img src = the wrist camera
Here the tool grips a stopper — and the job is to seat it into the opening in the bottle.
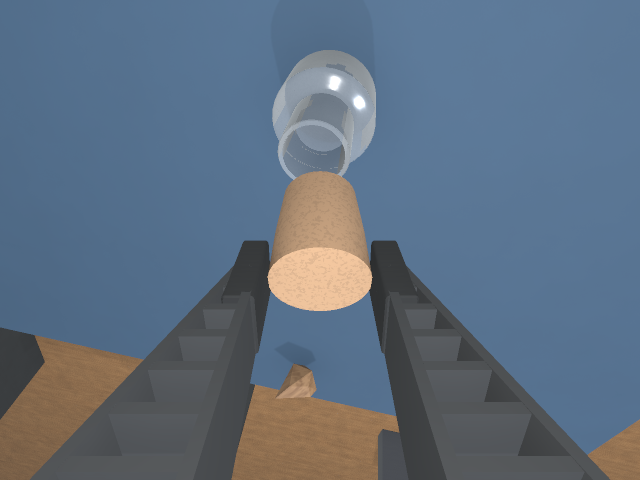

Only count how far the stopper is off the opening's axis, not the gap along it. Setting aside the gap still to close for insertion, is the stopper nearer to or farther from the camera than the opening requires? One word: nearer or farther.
nearer

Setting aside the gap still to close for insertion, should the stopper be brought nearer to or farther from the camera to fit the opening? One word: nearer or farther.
farther

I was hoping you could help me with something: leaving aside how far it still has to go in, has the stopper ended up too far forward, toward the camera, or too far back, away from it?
forward

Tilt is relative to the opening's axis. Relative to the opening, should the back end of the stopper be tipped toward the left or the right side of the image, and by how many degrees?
Toward the left side, 8 degrees

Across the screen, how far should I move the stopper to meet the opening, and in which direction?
7.6 mm to the left

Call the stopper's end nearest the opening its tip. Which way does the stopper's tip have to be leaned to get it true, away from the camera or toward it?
Away

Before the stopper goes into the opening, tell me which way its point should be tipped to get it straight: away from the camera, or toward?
Away

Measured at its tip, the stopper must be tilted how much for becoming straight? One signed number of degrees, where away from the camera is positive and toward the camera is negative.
+8°
